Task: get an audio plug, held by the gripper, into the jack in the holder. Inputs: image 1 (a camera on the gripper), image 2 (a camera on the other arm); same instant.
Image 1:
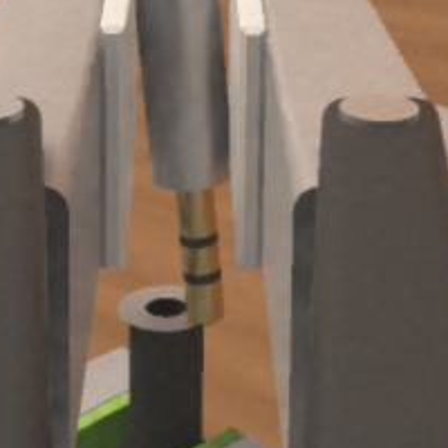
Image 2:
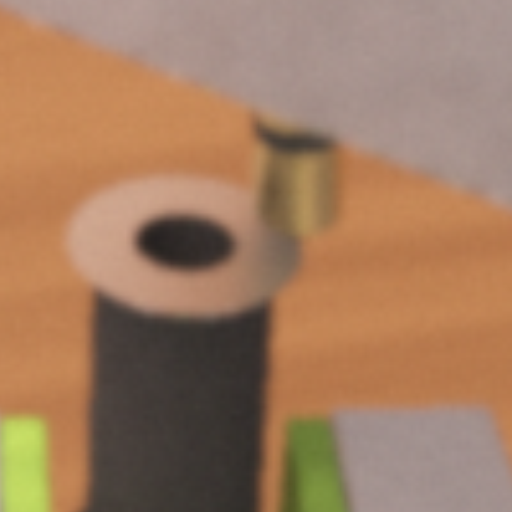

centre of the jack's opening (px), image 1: (166, 307)
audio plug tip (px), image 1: (206, 319)
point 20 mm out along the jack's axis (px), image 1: (167, 102)
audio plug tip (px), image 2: (298, 218)
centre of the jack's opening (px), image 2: (184, 243)
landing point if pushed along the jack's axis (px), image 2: (298, 224)
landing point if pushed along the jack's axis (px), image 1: (206, 322)

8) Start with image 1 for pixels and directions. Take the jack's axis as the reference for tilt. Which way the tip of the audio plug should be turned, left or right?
It should be turned to the left.

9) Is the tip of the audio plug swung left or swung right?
It's swung right.

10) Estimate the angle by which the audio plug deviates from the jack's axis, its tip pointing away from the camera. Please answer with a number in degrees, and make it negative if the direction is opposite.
0

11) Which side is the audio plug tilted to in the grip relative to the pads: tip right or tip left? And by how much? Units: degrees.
right, 5 degrees

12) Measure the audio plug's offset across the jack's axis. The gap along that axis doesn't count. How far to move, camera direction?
2.9 mm away from the camera.

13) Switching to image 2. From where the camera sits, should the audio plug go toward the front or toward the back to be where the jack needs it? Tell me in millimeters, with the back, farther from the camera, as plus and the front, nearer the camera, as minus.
-1.9 mm
